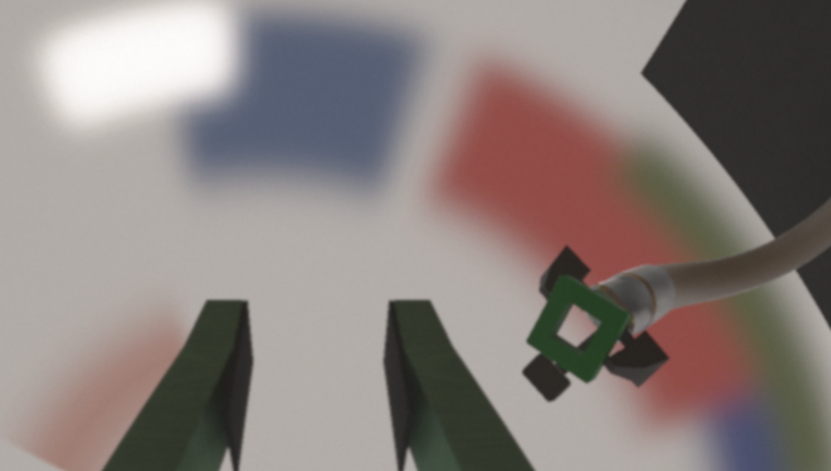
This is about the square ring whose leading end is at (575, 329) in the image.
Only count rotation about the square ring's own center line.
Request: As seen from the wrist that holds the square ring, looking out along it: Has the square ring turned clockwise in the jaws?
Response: Yes

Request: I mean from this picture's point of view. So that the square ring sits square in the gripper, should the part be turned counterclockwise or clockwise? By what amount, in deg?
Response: 16° clockwise
